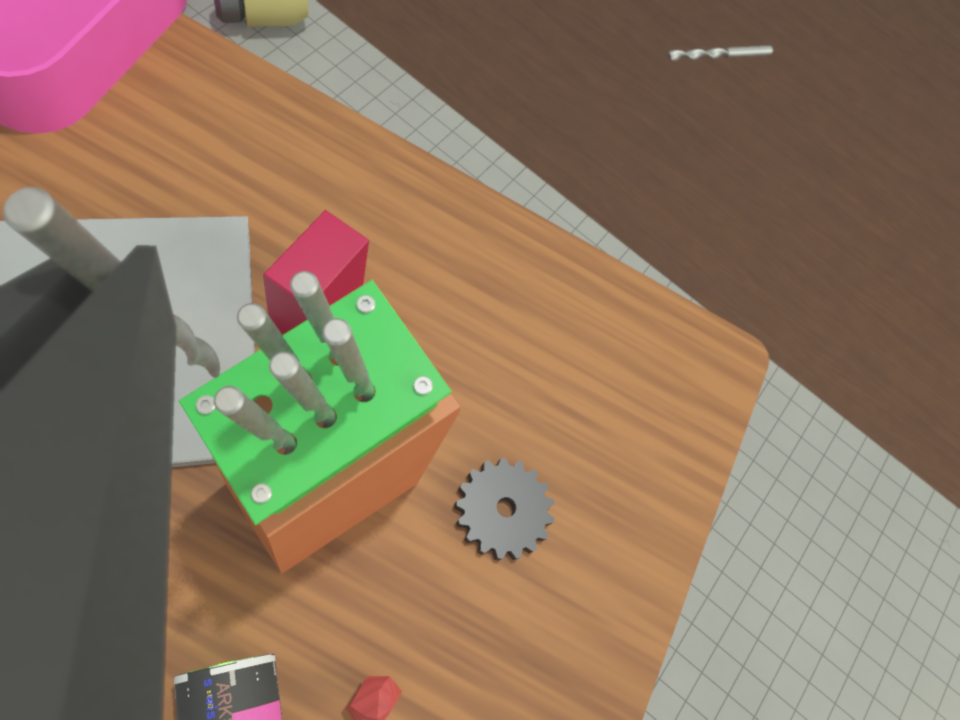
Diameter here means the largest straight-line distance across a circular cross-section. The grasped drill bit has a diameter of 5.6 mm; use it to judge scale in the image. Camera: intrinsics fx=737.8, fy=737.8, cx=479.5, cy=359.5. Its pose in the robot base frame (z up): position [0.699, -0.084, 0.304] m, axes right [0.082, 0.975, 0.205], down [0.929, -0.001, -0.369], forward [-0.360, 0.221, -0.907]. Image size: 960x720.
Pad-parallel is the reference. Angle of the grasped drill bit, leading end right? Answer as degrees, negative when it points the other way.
0
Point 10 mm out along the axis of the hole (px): (251, 397)
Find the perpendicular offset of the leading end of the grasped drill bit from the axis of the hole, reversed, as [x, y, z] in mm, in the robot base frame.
[-0.7, -0.1, 0.1]
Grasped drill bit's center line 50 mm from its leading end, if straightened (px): (103, 273)
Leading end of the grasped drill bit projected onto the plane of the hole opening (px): (261, 408)
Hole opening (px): (261, 405)
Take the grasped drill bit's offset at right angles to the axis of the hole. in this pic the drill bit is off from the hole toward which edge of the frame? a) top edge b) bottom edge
b
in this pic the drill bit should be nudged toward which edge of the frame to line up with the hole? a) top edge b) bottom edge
a
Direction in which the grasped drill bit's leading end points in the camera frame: [-0.05, 0.27, 0.96]
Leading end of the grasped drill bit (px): (212, 366)
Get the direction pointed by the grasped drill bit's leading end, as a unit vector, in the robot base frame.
[-0.10, 0.17, -0.98]
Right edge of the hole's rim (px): (272, 405)
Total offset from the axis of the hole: 1 mm
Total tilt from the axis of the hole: 0°
